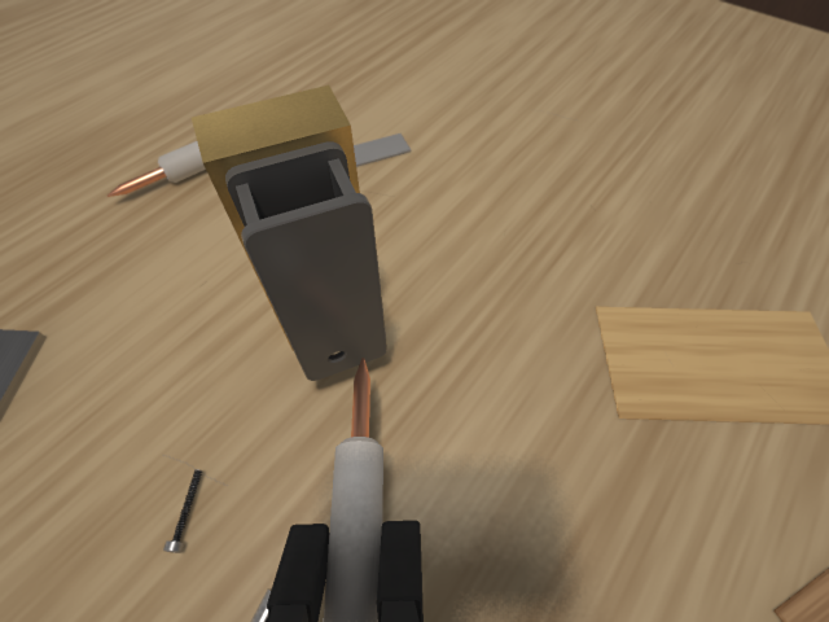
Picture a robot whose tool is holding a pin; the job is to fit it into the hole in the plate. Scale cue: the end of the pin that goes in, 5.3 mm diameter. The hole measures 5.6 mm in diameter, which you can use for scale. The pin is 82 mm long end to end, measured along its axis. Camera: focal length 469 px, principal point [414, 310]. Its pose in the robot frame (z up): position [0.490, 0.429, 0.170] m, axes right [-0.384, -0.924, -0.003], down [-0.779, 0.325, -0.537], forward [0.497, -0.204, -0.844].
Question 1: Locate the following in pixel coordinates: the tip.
[363, 358]

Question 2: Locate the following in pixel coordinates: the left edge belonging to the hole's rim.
[329, 360]

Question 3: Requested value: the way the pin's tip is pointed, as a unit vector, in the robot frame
[0.93, -0.36, -0.05]

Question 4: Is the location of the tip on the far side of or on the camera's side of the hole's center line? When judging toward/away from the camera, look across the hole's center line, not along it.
camera's side

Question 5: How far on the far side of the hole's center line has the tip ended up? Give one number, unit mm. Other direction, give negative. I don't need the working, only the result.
-6.0

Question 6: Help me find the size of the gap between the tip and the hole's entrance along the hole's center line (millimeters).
7.1

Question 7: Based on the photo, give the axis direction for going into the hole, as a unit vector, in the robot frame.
[1.00, 0.00, 0.00]

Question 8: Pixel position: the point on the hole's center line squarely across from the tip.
[343, 374]

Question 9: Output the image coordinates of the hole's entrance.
[337, 357]

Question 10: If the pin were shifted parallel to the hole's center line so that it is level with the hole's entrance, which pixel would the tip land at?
[356, 340]

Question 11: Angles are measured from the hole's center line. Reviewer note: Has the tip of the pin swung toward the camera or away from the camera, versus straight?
The tip has swung 4° away from the camera.

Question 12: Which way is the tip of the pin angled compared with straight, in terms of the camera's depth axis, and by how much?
Away from the camera, 4°

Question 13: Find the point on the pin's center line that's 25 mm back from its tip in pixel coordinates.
[360, 431]

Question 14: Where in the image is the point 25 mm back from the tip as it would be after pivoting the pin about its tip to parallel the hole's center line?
[390, 426]

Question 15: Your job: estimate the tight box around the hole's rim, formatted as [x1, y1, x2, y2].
[329, 352, 345, 361]
